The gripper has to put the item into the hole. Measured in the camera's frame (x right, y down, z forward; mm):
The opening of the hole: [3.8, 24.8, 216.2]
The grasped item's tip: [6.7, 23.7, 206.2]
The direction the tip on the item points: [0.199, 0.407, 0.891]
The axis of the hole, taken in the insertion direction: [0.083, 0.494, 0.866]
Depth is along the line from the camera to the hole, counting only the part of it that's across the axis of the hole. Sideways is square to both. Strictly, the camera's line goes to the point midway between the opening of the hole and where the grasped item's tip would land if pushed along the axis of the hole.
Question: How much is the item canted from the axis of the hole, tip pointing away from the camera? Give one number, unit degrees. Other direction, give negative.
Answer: 4

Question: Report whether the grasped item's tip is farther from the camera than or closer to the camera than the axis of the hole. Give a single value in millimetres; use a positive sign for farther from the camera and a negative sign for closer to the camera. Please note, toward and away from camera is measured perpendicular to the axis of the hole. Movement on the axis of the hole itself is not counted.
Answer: -4.4

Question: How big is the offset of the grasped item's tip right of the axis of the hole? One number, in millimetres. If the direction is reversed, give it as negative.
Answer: 3.1

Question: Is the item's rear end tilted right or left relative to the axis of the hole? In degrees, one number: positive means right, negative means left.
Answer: -7
